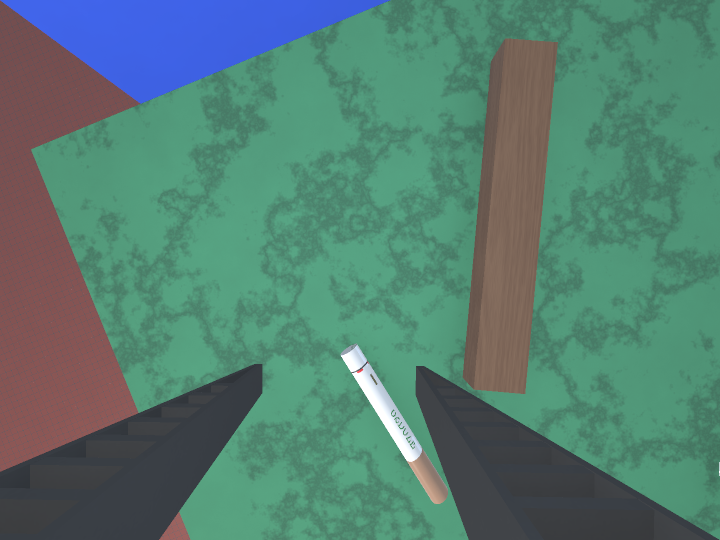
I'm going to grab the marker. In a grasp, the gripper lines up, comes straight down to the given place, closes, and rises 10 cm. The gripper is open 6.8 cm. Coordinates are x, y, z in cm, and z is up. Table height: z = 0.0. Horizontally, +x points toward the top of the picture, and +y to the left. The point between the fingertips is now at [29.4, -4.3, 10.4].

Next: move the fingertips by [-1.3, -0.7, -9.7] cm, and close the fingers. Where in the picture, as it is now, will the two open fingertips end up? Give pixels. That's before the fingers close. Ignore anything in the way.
[317, 343] and [399, 343]

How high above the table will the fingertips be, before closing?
0.7 cm

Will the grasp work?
No.

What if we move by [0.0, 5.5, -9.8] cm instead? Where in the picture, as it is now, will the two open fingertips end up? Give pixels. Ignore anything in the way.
[242, 326] and [324, 327]

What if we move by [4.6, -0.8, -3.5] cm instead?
[298, 273] and [416, 274]
